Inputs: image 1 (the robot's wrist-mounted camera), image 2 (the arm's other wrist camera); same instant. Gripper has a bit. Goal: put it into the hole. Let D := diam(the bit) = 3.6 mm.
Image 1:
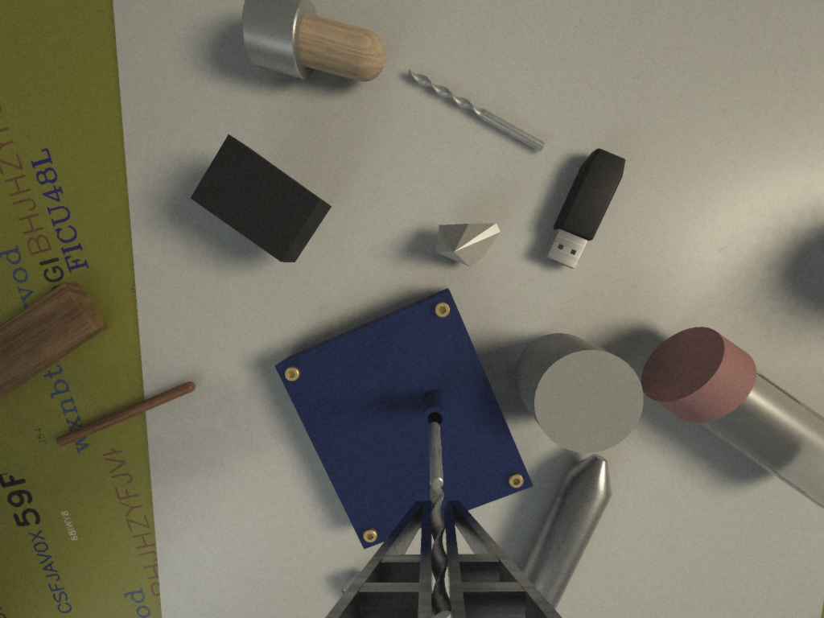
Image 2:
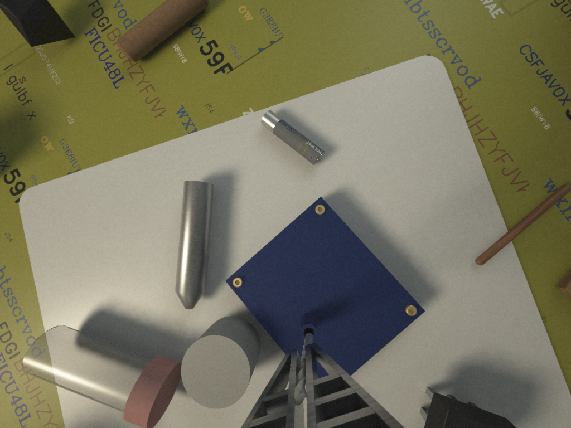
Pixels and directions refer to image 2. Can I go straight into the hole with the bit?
No. Swing the bit's rear end 3° to the right and 7° away from the viewer, pivoting on its leading end. Then push it straight in.
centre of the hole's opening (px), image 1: [434, 419]
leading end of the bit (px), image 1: [434, 426]
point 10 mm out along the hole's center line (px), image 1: [435, 432]
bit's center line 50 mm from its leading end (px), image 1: [439, 567]
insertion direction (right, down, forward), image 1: [0.04, -0.12, 0.99]
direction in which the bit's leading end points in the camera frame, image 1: [0.04, -0.26, 0.97]
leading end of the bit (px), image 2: [309, 336]
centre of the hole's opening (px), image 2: [308, 332]
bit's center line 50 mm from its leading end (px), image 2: [302, 382]
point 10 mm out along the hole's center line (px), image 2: [309, 341]
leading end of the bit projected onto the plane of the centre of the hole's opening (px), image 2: [309, 332]
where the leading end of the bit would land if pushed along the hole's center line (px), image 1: [434, 419]
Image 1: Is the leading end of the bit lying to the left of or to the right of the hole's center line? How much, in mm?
0 mm
